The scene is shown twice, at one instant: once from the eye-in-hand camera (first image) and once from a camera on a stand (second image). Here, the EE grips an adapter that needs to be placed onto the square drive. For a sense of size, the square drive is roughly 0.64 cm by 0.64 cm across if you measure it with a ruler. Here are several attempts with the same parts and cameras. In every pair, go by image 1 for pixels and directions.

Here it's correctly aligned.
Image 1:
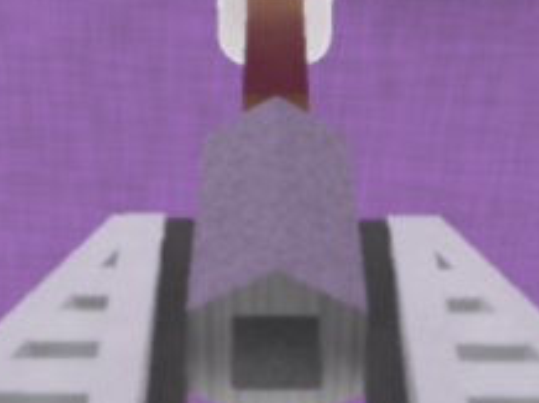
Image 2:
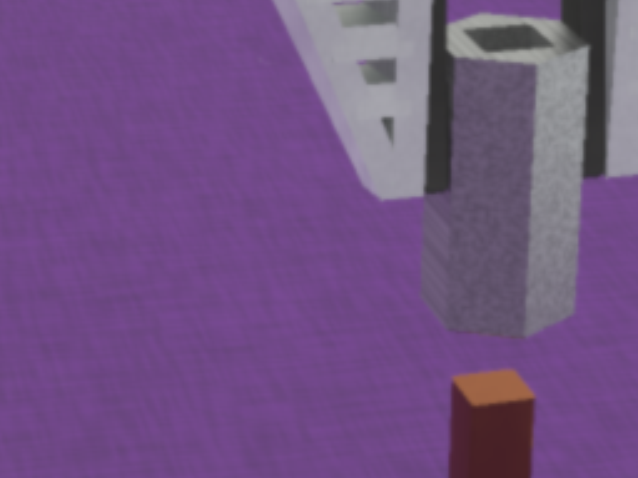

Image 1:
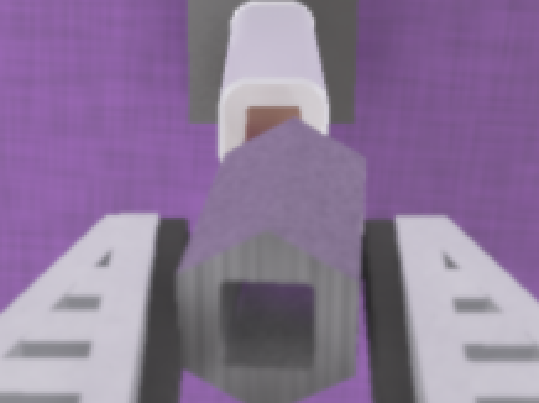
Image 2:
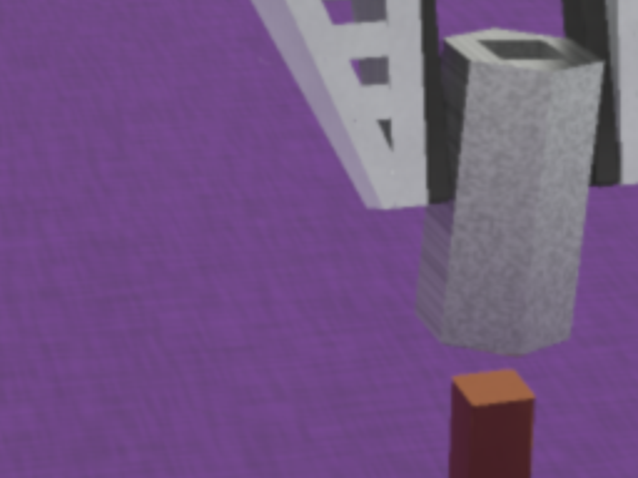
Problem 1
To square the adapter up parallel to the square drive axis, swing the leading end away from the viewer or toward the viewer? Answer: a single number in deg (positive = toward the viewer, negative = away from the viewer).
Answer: -2.8
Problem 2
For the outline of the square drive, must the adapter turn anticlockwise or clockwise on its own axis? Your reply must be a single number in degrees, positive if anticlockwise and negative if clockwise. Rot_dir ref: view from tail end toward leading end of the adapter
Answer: 0.0
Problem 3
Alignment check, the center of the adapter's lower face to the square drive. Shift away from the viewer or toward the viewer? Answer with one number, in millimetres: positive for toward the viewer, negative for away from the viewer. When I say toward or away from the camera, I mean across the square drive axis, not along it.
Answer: -3.4
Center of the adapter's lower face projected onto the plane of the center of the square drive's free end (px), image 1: (293, 168)
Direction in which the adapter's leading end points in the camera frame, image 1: [0.11, -0.37, 0.92]
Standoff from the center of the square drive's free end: 7.8 mm

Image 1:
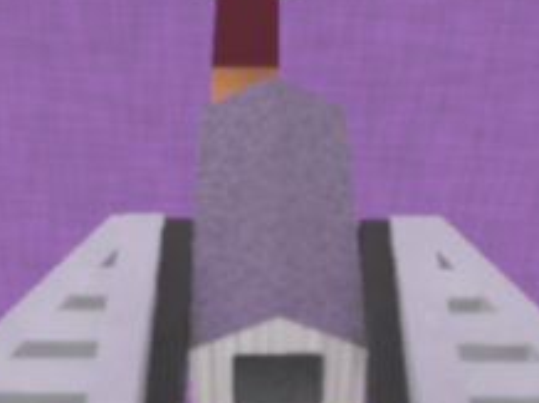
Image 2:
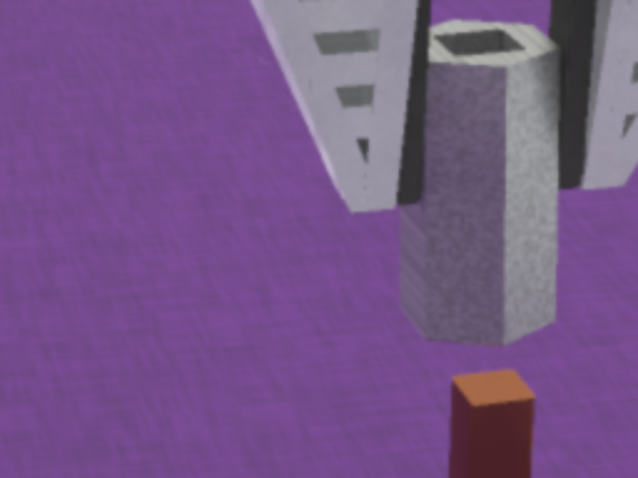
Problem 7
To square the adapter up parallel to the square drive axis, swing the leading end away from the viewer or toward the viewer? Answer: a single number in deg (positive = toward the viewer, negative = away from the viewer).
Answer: -1.9
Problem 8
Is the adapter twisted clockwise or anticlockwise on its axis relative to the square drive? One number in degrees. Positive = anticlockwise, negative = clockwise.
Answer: -0.7
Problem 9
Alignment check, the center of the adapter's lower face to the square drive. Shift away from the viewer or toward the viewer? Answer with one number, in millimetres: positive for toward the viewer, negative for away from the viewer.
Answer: -1.7
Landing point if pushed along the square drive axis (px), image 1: (272, 80)
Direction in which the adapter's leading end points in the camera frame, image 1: [0.00, -0.71, 0.70]
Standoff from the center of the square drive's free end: 8.3 mm

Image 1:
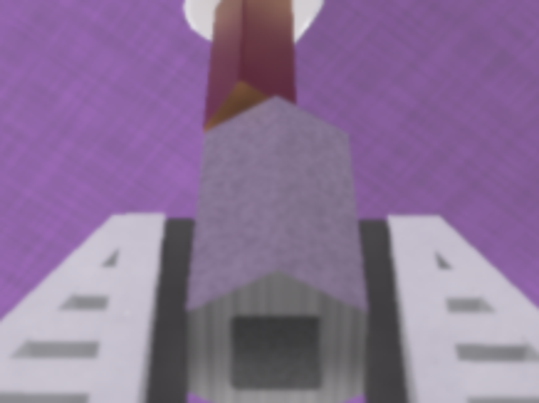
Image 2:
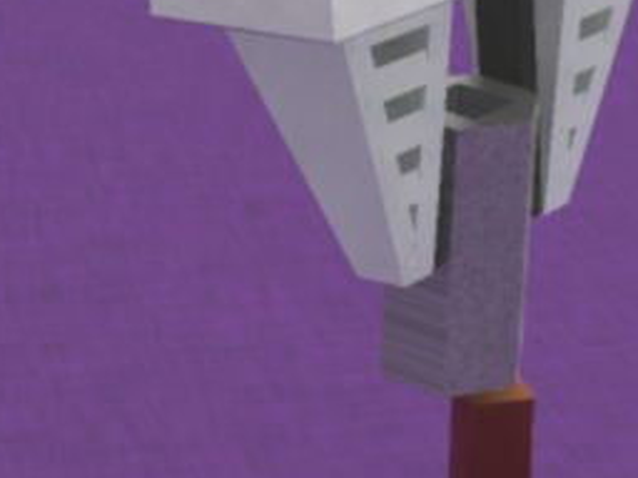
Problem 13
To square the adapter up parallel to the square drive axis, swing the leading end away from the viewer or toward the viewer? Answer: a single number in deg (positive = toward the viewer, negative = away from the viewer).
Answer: 1.1
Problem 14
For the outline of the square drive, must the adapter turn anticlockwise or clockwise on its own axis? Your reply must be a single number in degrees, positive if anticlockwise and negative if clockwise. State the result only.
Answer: -34.4
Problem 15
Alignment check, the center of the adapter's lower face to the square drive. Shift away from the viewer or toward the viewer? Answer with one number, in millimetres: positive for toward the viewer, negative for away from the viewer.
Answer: 3.2
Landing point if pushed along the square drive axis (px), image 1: (275, 155)
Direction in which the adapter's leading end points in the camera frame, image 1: [0.02, -0.53, 0.85]
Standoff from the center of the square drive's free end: 2.2 mm

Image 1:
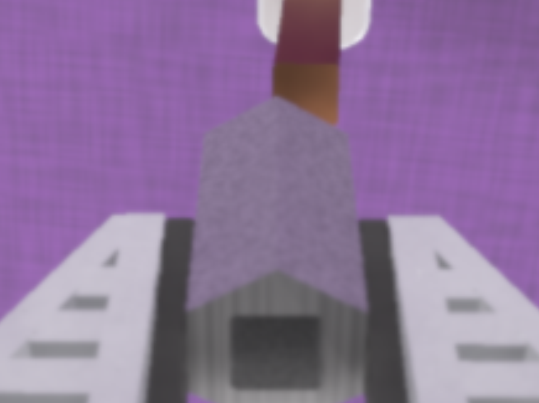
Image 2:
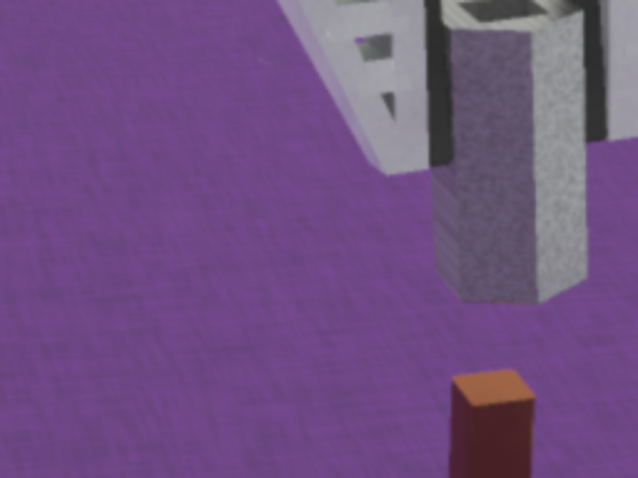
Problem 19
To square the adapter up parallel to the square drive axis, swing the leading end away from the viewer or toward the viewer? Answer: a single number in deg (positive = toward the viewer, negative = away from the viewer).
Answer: -1.4
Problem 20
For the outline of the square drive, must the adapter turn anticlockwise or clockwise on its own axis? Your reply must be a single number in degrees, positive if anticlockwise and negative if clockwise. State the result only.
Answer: 0.0
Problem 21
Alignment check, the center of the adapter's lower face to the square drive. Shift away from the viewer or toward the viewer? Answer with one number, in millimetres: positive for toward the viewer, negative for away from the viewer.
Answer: 2.8
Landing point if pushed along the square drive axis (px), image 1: (281, 119)
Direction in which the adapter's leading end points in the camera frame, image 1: [0.02, -0.53, 0.85]
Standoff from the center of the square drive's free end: 9.9 mm
